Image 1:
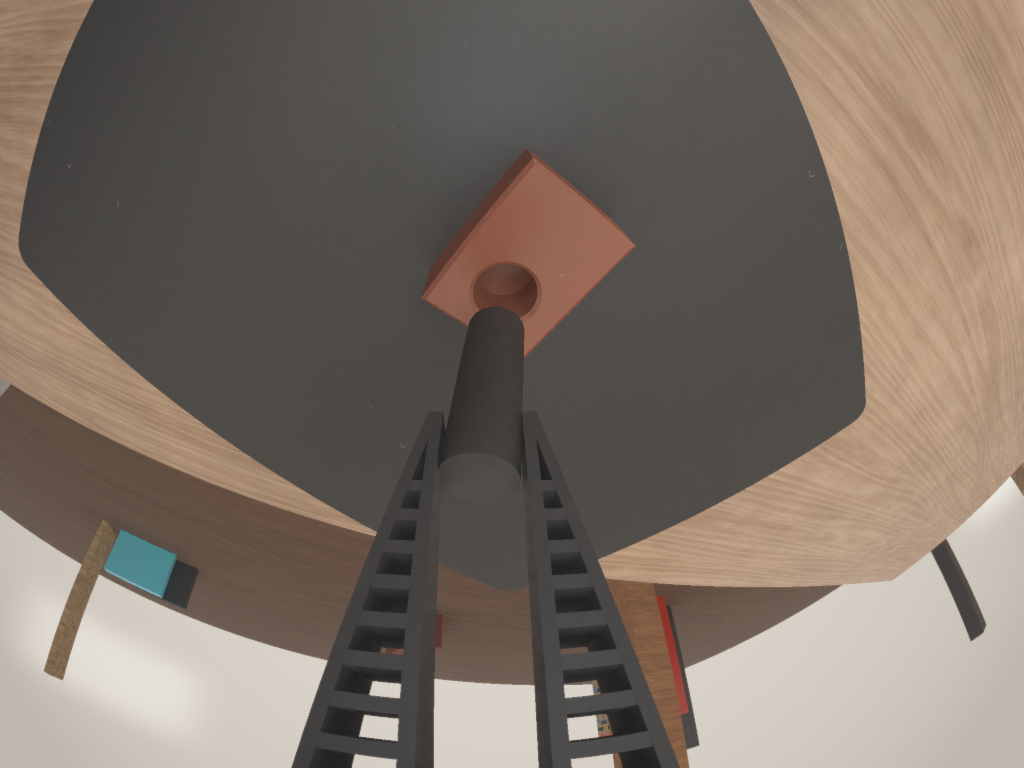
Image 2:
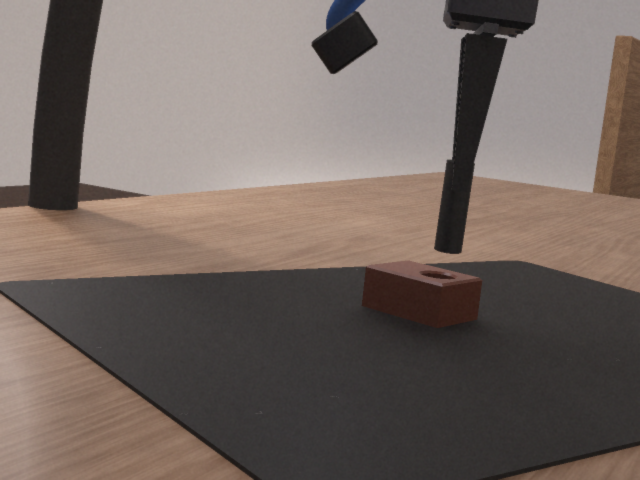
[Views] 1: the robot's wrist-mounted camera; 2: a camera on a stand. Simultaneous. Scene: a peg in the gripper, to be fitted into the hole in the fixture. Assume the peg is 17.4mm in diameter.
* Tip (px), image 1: (496, 330)
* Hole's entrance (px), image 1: (505, 295)
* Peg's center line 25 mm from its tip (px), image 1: (489, 382)
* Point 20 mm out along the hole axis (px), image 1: (507, 325)
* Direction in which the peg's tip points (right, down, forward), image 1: [0.04, -0.66, 0.75]
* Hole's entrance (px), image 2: (438, 274)
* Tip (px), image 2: (447, 250)
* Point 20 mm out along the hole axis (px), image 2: (442, 243)
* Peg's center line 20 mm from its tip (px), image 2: (452, 219)
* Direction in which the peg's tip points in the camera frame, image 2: [-0.11, 0.96, 0.24]
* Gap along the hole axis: 0.0169 m
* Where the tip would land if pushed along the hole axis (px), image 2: (444, 276)
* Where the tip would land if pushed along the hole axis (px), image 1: (495, 305)

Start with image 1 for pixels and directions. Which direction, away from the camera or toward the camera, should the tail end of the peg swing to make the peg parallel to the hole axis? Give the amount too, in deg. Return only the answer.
1° toward

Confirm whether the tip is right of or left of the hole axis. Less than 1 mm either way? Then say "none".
Left

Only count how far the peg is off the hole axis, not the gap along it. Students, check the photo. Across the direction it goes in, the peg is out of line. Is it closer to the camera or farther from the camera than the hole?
Farther

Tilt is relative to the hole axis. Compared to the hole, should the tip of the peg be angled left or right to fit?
Left.

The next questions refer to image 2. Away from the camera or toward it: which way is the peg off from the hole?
toward

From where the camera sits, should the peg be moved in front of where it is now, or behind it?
behind
